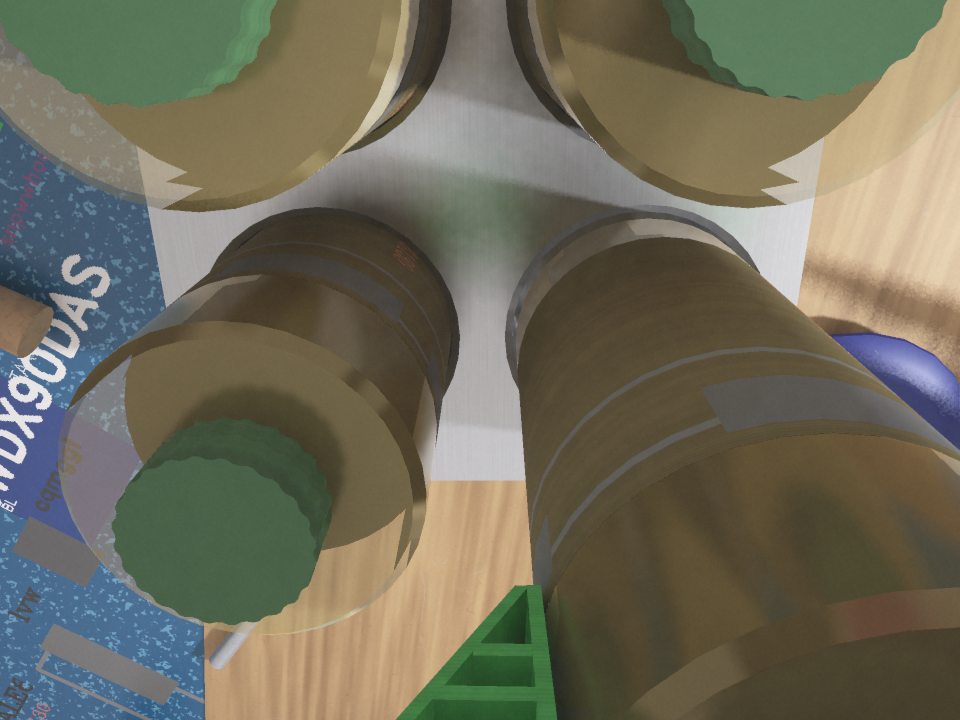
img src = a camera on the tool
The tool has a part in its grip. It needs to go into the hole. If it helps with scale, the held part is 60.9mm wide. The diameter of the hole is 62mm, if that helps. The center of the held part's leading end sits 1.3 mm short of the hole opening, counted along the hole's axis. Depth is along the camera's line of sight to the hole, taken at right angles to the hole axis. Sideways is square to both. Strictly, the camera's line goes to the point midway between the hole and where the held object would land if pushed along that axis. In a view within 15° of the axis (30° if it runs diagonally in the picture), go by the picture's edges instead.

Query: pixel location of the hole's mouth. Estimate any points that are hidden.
[636, 336]
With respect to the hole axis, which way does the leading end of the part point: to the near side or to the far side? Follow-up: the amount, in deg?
0 deg
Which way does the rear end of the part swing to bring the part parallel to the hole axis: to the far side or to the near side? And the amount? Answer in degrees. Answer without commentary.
0 deg
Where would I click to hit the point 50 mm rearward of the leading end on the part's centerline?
[684, 435]
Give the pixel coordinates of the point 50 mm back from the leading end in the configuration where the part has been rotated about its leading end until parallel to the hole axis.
[684, 435]
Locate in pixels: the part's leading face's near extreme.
[590, 238]
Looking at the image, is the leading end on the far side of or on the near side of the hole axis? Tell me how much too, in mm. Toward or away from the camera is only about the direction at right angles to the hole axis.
0 mm
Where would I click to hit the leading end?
[637, 338]
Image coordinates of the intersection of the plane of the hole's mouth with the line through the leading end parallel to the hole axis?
[636, 336]
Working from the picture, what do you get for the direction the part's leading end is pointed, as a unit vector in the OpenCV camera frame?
[0.02, -0.39, 0.92]
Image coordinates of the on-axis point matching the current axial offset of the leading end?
[637, 337]
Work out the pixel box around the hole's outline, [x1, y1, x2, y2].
[513, 214, 761, 442]
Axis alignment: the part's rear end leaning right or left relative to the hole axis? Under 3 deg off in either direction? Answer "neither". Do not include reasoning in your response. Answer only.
neither
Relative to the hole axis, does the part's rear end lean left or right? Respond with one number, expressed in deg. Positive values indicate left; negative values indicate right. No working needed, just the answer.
0
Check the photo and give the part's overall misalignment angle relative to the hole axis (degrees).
0 deg
